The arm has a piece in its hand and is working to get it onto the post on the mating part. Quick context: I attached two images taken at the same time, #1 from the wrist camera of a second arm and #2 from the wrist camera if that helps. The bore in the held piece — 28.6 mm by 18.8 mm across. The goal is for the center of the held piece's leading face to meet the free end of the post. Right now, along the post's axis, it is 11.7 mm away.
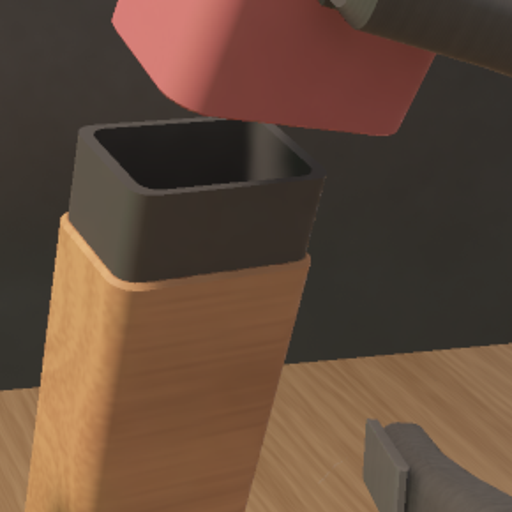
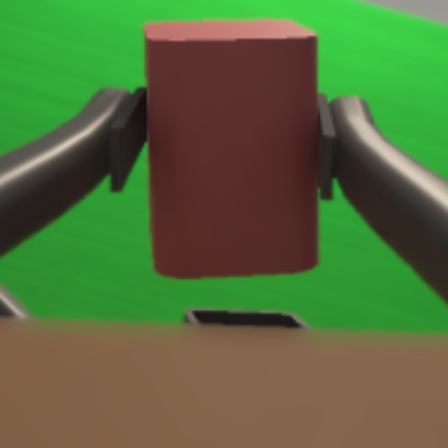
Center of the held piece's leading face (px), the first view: [257, 75]
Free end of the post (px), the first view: [203, 152]
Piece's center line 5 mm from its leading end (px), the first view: [273, 35]
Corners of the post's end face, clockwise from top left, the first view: [71, 126], [262, 113], [334, 177], [135, 197]
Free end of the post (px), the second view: [252, 326]
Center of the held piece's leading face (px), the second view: [229, 245]
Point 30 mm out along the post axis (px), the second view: [266, 117]
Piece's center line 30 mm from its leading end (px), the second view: [225, 33]
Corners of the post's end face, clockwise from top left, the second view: [182, 307], [293, 312], [333, 347], [204, 343]
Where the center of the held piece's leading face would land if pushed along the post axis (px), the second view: [223, 328]
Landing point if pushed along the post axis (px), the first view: [237, 168]
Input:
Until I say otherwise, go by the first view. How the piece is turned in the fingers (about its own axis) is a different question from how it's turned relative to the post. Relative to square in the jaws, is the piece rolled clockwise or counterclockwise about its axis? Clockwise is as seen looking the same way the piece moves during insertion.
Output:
Counterclockwise
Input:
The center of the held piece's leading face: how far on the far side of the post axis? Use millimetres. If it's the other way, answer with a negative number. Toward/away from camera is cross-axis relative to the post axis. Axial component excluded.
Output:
-2.5
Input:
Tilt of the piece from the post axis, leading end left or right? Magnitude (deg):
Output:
Left, 10 degrees
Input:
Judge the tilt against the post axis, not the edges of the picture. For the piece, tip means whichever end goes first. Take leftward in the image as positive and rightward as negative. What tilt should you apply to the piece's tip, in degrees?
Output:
-10°
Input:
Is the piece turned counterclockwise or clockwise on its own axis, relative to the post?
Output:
Clockwise
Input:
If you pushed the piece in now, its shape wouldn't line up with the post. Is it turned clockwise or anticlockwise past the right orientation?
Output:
It's turned clockwise past it.
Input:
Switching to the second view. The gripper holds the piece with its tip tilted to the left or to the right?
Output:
The tip is tilted to the right.
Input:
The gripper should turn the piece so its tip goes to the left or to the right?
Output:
So the tip goes to the left.
